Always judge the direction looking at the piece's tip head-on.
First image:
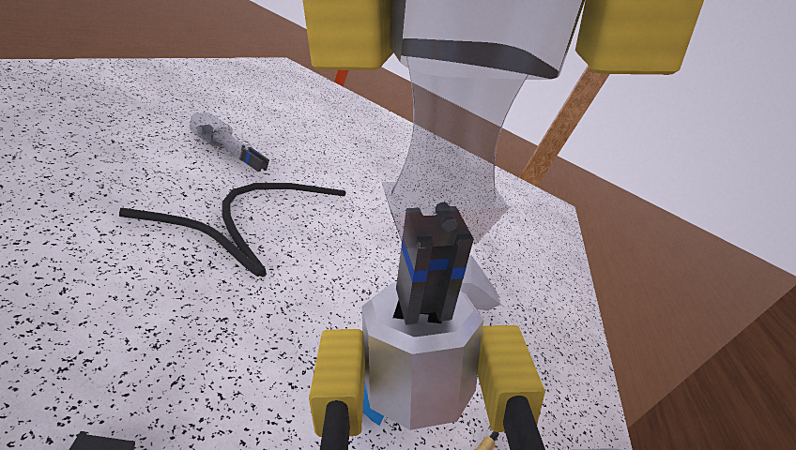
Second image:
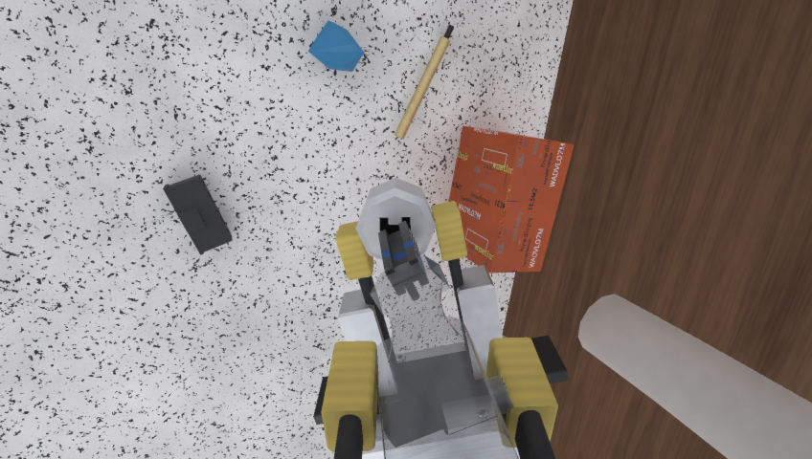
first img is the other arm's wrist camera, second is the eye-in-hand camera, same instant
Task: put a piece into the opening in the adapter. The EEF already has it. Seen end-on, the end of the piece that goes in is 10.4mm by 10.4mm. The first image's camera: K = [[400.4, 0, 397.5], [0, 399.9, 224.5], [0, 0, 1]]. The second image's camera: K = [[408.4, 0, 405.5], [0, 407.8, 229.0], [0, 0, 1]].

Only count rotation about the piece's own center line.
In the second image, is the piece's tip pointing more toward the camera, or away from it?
away
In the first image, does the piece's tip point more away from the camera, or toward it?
away
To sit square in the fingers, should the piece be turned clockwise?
no
